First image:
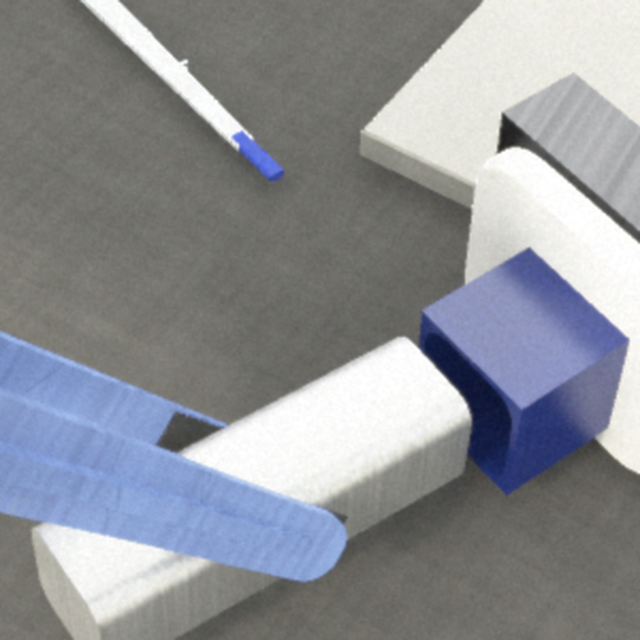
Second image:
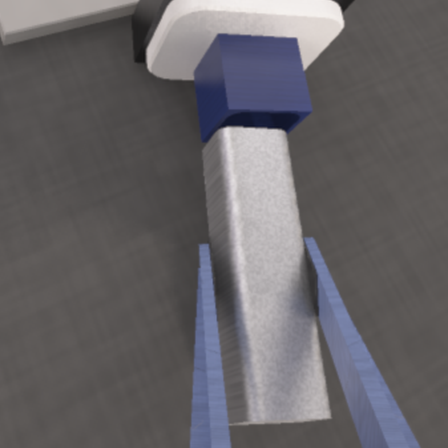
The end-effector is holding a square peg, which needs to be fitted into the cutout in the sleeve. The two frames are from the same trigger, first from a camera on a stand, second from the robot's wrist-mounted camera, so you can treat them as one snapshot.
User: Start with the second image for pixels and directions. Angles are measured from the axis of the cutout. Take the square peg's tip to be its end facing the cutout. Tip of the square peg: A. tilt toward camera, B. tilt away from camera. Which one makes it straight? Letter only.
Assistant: A
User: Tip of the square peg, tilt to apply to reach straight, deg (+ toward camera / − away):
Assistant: 3°
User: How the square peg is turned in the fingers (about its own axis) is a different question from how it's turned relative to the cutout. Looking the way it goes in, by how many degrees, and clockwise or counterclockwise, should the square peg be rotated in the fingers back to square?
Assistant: It should be rotated 17° counterclockwise back to square.
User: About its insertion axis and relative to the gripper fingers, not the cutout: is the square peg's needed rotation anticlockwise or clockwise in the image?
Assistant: anticlockwise
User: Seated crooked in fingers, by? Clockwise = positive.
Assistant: +17°
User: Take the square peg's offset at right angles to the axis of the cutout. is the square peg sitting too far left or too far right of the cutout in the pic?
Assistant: too far left
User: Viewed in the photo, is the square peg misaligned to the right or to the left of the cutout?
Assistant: Left
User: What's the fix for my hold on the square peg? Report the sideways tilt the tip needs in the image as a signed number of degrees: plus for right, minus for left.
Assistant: -2°
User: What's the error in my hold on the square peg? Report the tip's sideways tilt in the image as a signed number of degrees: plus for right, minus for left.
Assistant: 2°
